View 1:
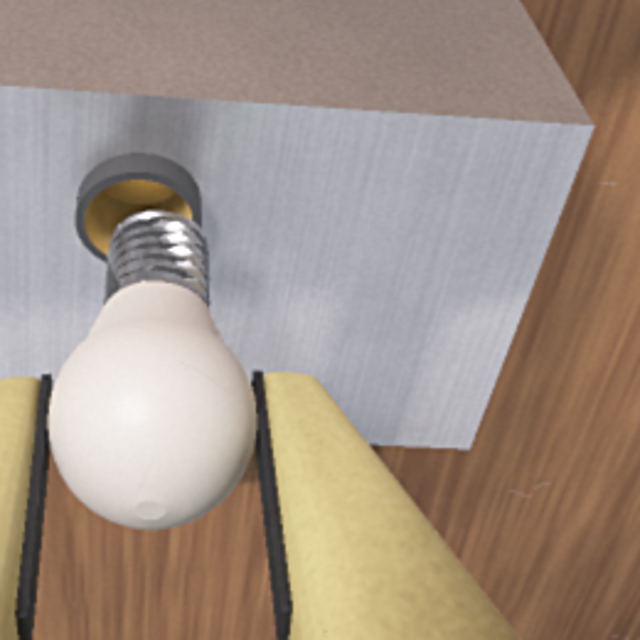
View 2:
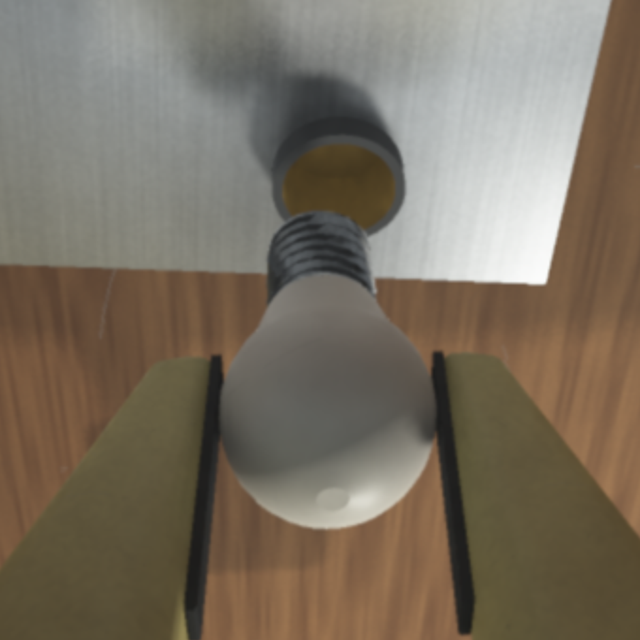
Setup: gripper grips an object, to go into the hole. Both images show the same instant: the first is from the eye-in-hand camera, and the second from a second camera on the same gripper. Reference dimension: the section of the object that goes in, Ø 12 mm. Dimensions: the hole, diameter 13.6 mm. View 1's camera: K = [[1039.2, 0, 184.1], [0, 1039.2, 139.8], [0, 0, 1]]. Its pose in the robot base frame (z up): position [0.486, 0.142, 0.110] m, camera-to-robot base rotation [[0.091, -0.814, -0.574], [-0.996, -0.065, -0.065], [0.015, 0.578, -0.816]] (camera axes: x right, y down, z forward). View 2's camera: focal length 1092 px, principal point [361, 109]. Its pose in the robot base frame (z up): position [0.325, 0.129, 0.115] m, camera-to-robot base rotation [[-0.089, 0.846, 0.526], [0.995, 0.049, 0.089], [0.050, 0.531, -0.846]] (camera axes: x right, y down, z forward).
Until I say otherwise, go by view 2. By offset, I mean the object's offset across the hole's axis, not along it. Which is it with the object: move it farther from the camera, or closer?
Move it closer to the camera, 2.7 mm.
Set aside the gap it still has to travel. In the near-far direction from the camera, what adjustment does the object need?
Move it nearer the camera.
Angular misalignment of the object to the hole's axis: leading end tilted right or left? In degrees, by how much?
left, 1 degree
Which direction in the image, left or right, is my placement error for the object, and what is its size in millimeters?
Left, 2.7 mm
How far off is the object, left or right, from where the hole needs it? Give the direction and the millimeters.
2.7 mm left
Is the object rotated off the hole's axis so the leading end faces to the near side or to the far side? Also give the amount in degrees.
far side, 2 degrees
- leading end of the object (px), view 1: [158, 245]
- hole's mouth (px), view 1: [138, 222]
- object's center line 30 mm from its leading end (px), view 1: [151, 461]
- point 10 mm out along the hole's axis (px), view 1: [136, 277]
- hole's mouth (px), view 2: [339, 190]
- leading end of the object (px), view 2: [318, 249]
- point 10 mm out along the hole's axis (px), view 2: [342, 244]
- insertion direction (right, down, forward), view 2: [-0.05, -0.53, 0.85]
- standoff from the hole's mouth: 7.6 mm
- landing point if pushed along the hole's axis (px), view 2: [317, 209]
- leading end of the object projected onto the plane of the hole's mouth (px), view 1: [159, 205]
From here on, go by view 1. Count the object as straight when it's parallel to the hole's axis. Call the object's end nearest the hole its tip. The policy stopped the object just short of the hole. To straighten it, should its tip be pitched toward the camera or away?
Its tip should be pitched away from the camera.
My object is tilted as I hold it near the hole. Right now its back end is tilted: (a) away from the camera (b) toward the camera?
a
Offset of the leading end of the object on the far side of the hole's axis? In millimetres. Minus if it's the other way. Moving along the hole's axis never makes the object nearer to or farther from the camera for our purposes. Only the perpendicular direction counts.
-2.8
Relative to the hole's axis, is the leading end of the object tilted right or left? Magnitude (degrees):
right, 1 degree
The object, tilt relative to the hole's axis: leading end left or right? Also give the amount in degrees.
right, 1 degree
